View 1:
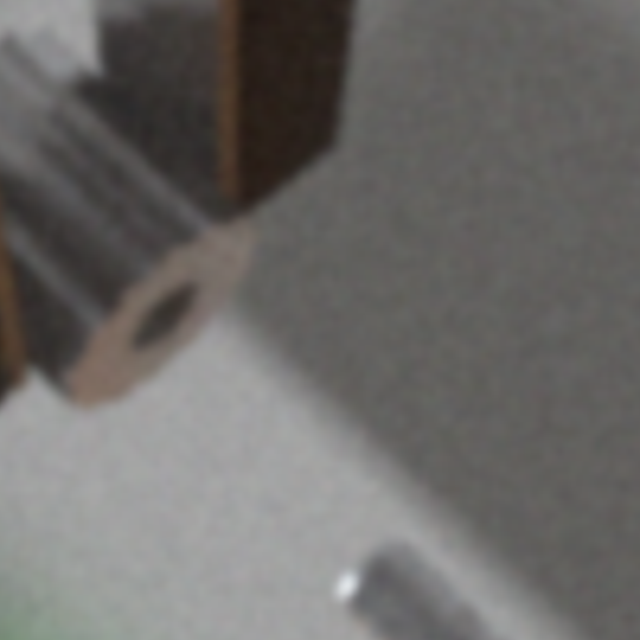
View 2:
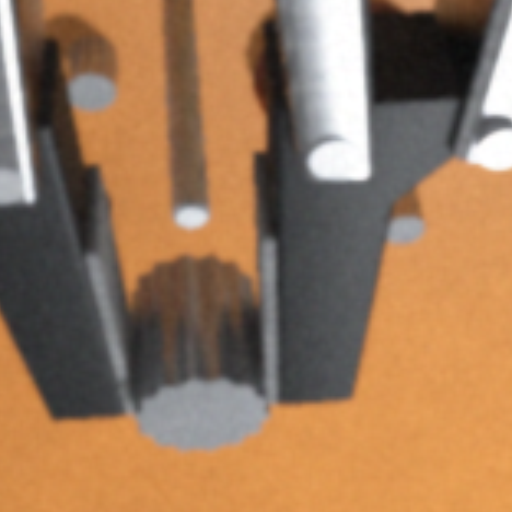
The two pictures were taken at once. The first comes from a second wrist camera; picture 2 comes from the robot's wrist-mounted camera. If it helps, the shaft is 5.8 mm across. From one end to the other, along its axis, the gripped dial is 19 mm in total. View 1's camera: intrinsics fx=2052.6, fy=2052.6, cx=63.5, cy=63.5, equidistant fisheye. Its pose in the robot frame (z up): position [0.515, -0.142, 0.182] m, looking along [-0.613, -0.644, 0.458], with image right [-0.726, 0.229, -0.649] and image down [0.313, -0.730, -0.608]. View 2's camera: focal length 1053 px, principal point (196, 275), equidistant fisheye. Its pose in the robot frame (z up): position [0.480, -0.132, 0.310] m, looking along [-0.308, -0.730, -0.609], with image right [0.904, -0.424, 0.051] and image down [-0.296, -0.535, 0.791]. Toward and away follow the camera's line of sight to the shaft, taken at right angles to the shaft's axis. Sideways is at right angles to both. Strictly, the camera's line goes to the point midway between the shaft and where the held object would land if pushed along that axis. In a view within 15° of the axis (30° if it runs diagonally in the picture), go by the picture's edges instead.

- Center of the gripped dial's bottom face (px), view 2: (193, 294)
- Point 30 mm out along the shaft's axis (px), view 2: (202, 391)
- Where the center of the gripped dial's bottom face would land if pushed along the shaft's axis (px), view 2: (186, 187)
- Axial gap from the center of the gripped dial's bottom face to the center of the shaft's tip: 19 mm
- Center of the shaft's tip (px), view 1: (366, 567)
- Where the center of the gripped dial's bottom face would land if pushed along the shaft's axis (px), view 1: (378, 525)
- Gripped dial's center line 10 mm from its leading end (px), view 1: (60, 214)
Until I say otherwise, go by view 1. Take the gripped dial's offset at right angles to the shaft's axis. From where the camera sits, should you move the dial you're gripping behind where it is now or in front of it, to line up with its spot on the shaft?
Behind
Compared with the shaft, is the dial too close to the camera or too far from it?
Too close
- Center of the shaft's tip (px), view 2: (191, 217)
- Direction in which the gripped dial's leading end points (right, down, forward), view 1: [0.66, 0.62, -0.42]
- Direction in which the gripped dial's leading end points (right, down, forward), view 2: [-0.06, -0.77, 0.64]
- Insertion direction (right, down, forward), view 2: [-0.05, -0.79, 0.61]
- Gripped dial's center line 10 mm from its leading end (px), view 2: (197, 356)
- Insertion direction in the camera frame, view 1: [0.65, 0.61, -0.46]
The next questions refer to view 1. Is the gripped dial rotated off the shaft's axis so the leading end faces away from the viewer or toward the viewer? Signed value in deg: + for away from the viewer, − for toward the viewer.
+2
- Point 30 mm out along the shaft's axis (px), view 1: (57, 261)
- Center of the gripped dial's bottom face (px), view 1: (165, 317)
